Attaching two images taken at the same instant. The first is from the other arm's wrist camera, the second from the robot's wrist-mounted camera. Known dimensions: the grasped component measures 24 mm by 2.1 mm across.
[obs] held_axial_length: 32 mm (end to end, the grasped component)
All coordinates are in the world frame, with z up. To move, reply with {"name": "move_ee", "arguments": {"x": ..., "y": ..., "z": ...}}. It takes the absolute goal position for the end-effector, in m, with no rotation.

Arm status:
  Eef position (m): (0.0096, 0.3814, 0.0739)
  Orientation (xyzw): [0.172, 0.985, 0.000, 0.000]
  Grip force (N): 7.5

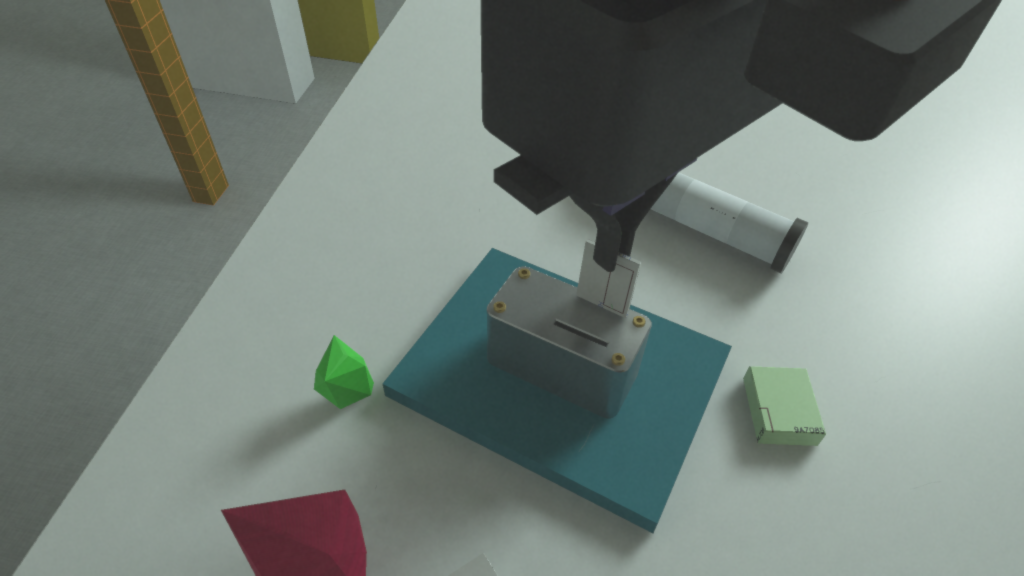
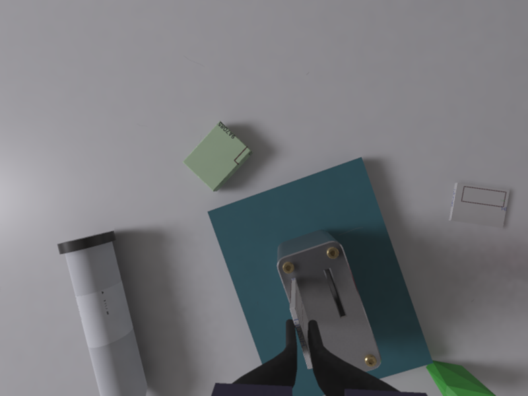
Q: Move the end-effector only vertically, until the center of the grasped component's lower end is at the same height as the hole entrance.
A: {"name": "move_ee", "arguments": {"x": 0.0096, "y": 0.3814, "z": 0.0729}}
